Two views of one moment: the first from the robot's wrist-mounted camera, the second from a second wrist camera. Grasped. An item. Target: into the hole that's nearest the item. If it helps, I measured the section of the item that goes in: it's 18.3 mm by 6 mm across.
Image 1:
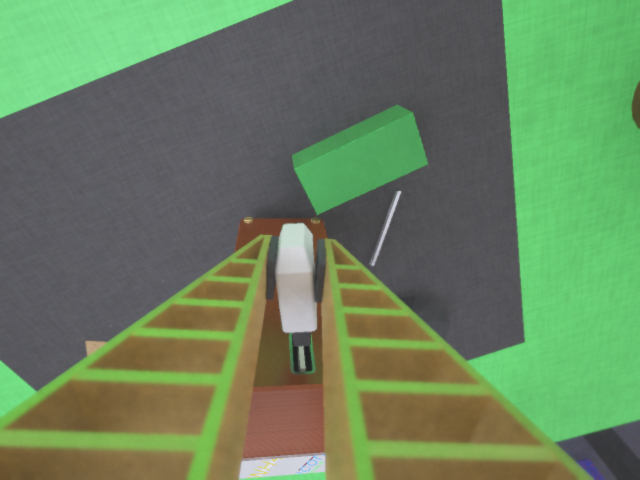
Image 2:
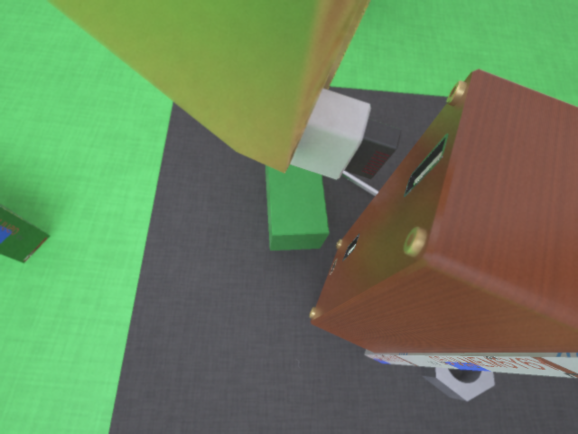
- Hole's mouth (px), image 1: [301, 351]
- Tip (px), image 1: [302, 327]
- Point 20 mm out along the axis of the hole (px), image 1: [303, 309]
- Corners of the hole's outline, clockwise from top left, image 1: [291, 333], [308, 333], [313, 371], [293, 372]
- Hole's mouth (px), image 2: [424, 168]
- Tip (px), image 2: [385, 156]
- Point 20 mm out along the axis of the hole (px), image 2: [352, 138]
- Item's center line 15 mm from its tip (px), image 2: [331, 139]
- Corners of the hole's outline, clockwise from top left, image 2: [446, 135], [440, 157], [405, 195], [410, 176]
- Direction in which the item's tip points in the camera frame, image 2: [0.95, 0.31, 0.01]
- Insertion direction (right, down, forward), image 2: [0.91, 0.40, -0.07]
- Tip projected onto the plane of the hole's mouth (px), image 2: [420, 171]
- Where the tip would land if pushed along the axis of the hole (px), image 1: [301, 347]

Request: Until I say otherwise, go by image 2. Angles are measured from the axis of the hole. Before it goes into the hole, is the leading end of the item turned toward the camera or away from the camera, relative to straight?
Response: away

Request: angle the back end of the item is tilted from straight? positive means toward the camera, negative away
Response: +6°

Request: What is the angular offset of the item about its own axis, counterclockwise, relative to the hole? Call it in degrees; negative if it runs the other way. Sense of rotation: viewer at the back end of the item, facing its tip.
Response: -5

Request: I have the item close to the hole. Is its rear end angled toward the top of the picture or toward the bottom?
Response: Bottom

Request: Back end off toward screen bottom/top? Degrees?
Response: Toward screen bottom, 4°

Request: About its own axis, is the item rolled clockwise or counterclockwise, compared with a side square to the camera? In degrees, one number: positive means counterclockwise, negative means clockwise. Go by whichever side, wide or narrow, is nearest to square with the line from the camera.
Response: 33

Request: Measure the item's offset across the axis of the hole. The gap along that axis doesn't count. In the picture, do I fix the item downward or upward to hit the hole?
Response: Fix it upward in the picture.

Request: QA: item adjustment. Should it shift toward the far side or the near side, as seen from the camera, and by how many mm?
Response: Near side, 1.5 mm
